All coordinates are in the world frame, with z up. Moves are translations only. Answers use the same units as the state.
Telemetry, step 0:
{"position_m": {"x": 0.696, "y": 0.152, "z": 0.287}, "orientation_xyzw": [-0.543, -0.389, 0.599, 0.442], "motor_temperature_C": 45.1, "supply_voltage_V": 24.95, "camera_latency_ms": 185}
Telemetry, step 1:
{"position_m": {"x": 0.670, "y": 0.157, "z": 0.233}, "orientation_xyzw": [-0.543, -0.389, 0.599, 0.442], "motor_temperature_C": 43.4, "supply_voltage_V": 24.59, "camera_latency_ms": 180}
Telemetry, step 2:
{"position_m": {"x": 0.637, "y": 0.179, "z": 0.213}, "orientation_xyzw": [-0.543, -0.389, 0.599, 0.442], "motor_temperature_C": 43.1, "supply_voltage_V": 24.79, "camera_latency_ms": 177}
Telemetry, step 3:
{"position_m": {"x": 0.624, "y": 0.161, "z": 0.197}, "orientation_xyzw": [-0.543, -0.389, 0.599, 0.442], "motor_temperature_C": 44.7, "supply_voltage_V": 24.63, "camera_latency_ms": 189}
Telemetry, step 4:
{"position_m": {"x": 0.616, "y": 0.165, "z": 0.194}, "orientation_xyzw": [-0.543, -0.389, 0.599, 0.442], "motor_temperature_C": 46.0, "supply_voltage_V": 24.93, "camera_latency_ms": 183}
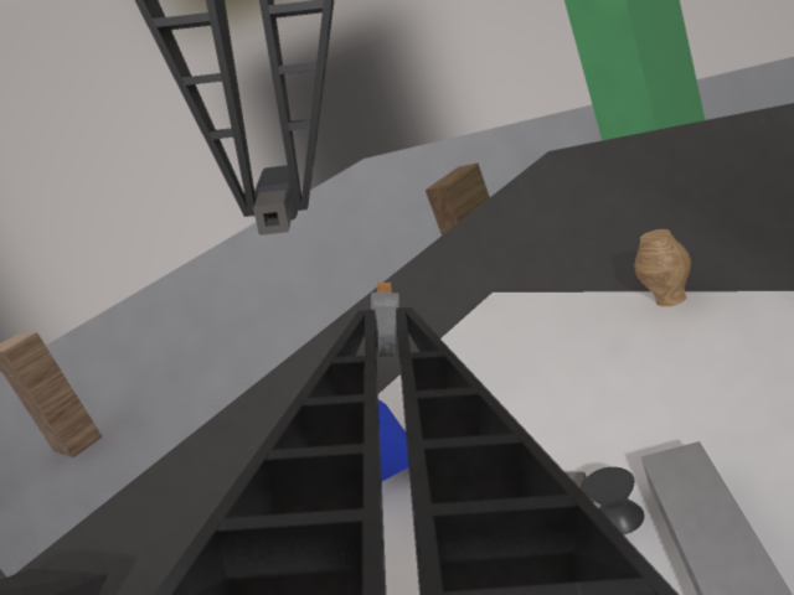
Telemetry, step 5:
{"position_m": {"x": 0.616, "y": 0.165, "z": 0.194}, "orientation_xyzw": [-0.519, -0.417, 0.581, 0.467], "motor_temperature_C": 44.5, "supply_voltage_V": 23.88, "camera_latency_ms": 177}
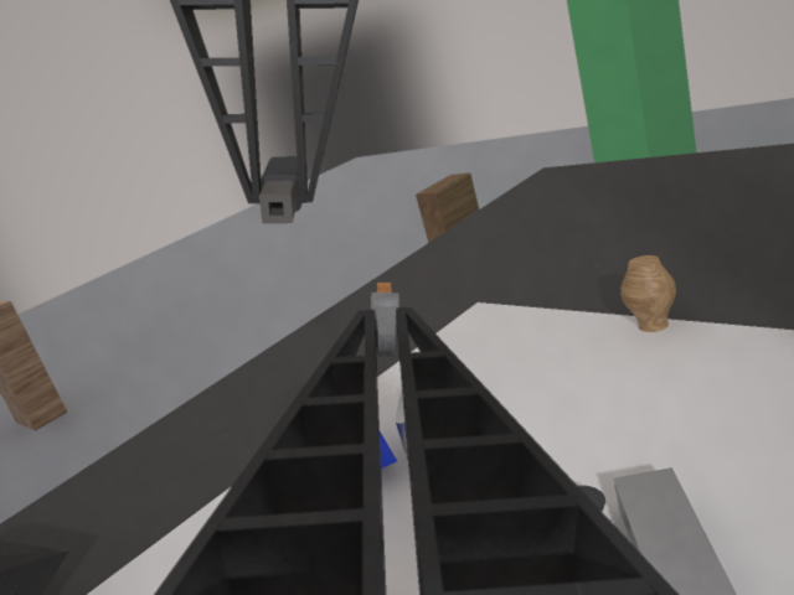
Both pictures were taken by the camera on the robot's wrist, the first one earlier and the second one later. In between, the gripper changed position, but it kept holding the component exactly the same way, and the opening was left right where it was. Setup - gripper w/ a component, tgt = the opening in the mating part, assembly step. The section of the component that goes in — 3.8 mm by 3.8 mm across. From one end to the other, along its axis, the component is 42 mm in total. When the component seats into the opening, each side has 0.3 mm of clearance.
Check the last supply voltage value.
23.88 V

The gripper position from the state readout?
{"x": 0.616, "y": 0.165, "z": 0.194}

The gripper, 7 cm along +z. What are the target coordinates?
{"x": 0.616, "y": 0.165, "z": 0.264}
